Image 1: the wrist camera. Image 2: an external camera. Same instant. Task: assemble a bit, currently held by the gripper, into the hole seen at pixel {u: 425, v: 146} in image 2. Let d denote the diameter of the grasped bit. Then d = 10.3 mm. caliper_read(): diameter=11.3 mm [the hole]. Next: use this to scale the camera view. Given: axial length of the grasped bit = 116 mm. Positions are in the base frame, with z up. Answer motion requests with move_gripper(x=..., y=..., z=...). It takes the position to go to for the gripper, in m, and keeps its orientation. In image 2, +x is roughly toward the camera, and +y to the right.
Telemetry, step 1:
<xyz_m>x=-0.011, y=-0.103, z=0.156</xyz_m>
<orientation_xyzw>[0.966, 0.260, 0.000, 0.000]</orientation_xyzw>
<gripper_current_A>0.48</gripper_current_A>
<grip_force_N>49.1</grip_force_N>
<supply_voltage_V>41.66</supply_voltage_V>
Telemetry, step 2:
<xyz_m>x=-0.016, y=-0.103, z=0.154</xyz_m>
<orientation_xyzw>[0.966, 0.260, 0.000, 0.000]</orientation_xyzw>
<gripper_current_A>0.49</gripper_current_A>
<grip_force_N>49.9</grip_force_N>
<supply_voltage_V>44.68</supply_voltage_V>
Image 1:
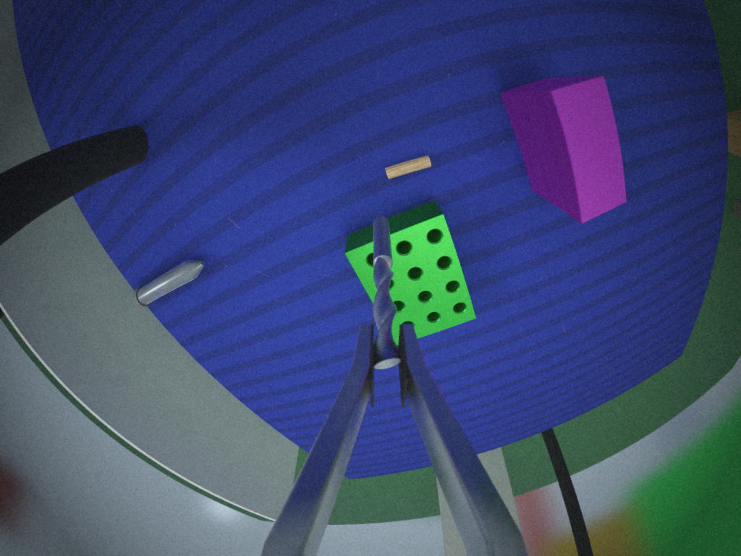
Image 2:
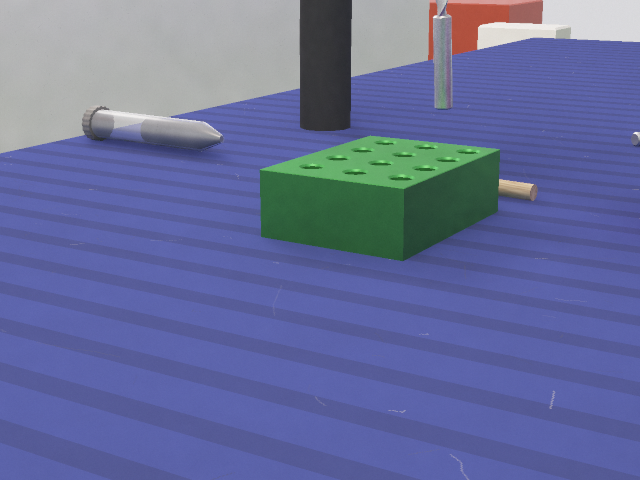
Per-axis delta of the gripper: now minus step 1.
x=-0.005, y=0.000, z=-0.002
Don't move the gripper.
move_gripper(x=-0.016, y=-0.103, z=0.154)
